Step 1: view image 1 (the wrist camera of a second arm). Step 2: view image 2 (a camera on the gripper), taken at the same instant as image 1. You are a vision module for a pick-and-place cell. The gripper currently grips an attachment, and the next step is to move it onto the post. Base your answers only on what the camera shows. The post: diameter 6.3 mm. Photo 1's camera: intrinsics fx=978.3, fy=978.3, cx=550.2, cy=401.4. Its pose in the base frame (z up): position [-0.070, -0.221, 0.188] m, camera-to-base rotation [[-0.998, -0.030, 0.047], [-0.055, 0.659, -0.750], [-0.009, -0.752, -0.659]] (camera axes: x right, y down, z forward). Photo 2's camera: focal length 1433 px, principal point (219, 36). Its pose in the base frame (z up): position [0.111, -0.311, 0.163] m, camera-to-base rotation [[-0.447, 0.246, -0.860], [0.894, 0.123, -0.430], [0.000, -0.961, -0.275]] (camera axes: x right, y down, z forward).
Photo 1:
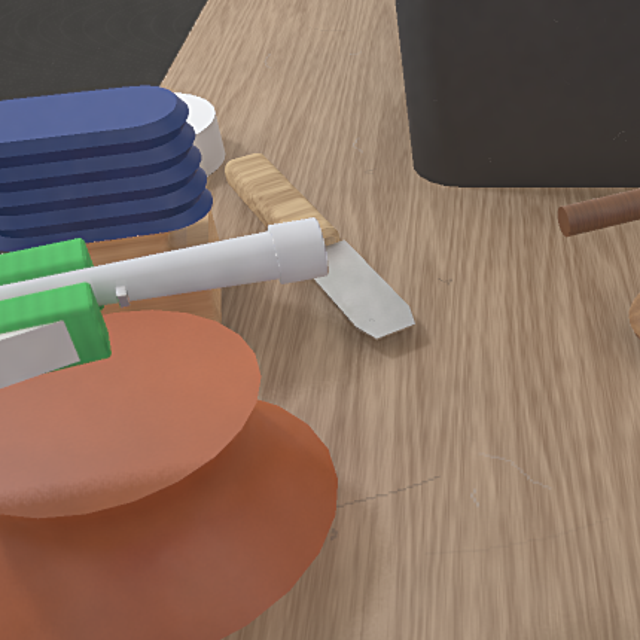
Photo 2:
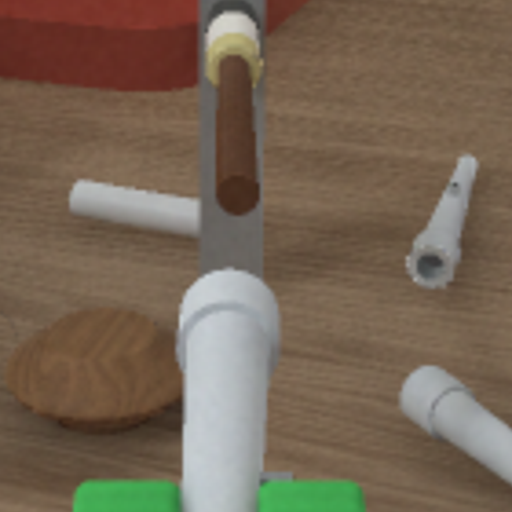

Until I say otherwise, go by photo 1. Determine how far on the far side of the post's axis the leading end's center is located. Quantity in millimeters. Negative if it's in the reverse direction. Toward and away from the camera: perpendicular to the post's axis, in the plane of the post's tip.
-1.8
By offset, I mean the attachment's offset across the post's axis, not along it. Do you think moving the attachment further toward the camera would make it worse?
Yes
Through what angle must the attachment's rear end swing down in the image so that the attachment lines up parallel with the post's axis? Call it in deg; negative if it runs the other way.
3
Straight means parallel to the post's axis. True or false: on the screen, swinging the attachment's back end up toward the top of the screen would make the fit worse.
True
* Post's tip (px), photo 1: (563, 221)
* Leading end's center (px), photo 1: (321, 246)
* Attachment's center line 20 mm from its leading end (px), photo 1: (211, 266)
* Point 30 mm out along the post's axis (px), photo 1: (422, 254)
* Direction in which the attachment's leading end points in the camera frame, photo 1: [0.93, -0.22, 0.30]
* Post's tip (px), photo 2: (237, 195)
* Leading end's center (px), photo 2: (229, 314)
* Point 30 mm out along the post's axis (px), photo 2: (240, 287)
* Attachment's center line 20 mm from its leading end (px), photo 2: (225, 402)
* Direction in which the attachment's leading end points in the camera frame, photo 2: [0.03, -0.24, 0.97]
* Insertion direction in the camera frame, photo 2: [0.00, -0.28, 0.96]
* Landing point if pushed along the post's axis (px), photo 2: (227, 157)
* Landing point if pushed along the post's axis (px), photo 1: (560, 193)
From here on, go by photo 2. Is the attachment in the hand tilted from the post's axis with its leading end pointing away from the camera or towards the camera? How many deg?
2 deg away
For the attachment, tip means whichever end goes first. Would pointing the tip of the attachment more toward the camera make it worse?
No
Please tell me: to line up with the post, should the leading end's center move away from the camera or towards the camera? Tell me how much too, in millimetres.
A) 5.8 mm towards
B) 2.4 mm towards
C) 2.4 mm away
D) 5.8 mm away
D
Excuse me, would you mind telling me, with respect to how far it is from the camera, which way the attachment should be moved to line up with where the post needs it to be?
Farther from the camera
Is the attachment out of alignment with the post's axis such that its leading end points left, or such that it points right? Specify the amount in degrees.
1 deg right
